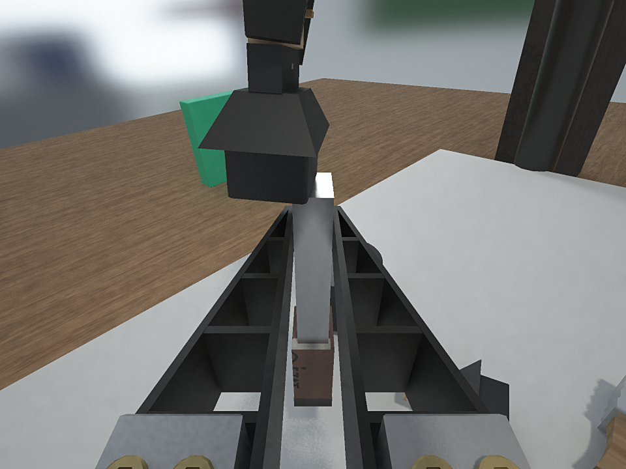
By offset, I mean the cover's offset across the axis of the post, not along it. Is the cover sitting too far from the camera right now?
No
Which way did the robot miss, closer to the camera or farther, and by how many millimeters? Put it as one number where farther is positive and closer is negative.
-5 mm
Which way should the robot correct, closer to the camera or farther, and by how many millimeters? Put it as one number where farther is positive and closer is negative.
+5 mm
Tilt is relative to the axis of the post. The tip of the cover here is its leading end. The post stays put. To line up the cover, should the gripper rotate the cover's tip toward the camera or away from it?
Rotate the tip 5° away from the camera.
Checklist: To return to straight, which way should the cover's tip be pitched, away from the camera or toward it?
The tip should be pitched 5° away from the camera.
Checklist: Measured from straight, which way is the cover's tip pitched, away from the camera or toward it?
The tip is pitched 5° toward the camera.
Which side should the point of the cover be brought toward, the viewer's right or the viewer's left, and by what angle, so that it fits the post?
The viewer's right, 3°
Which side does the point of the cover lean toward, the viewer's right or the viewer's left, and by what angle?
The viewer's left, 3°
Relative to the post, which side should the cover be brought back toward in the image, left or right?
Right
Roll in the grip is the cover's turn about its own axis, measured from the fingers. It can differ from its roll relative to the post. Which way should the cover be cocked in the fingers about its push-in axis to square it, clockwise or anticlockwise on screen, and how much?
anticlockwise, 7°
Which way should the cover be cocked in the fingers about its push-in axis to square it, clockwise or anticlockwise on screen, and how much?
anticlockwise, 7°
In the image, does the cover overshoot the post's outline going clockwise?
Yes.
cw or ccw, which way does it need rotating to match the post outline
ccw
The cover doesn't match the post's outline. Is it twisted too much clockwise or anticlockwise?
clockwise
